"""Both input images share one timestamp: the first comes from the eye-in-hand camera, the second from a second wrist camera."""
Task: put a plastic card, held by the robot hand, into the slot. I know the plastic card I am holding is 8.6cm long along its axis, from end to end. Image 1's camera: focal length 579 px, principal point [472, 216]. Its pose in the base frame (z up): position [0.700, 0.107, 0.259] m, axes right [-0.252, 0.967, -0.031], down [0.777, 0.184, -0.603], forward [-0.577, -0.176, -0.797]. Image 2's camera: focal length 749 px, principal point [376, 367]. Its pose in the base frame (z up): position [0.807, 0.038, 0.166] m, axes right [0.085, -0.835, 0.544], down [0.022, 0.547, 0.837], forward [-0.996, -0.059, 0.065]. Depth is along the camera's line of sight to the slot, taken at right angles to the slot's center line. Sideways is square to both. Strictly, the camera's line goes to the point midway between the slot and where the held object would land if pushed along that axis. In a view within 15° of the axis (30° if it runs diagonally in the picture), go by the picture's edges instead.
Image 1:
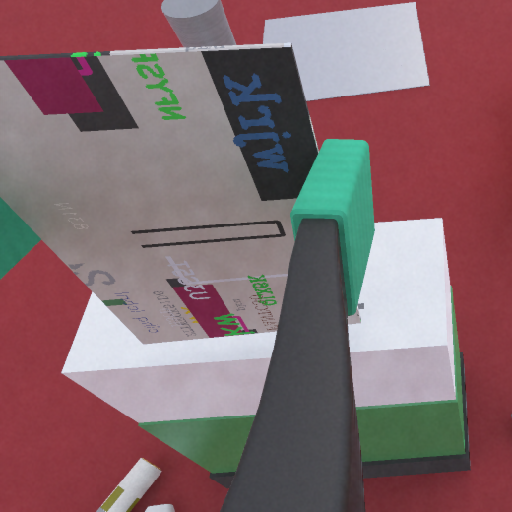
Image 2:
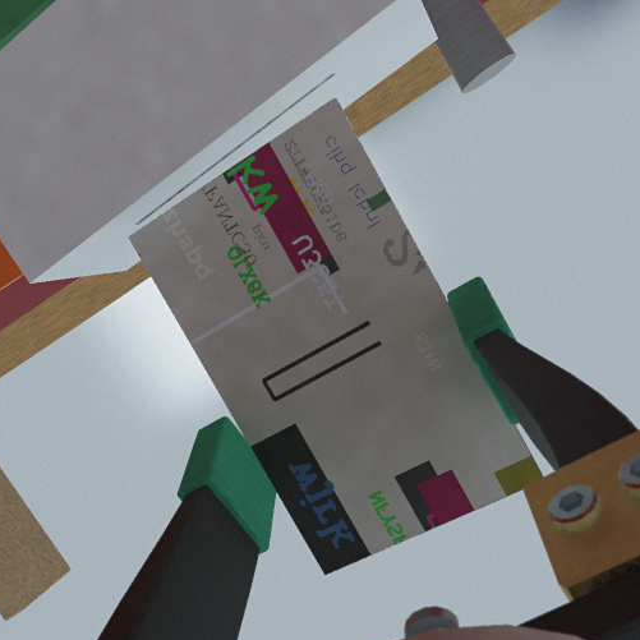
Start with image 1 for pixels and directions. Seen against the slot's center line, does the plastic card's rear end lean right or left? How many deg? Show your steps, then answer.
Tip at [254, 332]
50 mm back along its center line: [184, 212]
If it were straight, that would be at [166, 213]
The difference has a component of 15.3 px right
At about 5.82 px/mm, that's 15.3 / 5.82 = 2.6 mm
Its rear end leans asin(2.6 / 50) = 3° that way, so its tip points left
Answer: 3 deg right

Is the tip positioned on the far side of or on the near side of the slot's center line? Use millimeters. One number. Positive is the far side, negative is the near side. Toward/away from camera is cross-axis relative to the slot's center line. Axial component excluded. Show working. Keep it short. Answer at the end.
Image 1: tip at [254, 332], slot at [262, 313]
Image 2: tip at [226, 170], slot at [230, 152]
Let g be the gap along the axis, d the offset away from image 1's camera, and s the offset to the right in image 1
s ≈ -4.2 mm
In image 1 it looks -2.9 mm out along the axis: 0.57 g + 0.82 d + 0.02 s = -2.9
In image 2 it looks 2.5 mm out along the axis: 0.96 g + 0.16 d + 0.21 s = 2.5
Solving: g = 4.6 mm, d = -6.7 mm
Answer: -6.7

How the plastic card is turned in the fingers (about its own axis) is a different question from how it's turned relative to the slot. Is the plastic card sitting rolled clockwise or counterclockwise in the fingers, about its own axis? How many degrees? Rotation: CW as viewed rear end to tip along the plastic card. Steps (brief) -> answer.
Across its tip, its midline runs from [149, 342] to [356, 322]
Square in the fingers, that would run from [153, 330] to [355, 334]
So it's rolled about 8° counterclockwise
Answer: 8 deg counterclockwise

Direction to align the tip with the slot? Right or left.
right

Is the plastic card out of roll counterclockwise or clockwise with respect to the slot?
counterclockwise
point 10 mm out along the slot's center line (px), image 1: [250, 295]
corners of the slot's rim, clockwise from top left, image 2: [135, 223], [330, 74], [332, 76], [139, 223]
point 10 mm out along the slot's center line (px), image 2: [256, 192]
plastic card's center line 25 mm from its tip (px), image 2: [287, 278]
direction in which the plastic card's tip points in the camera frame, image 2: [-0.49, -0.87, -0.08]
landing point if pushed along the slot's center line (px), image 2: [213, 151]
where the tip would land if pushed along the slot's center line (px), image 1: [260, 340]
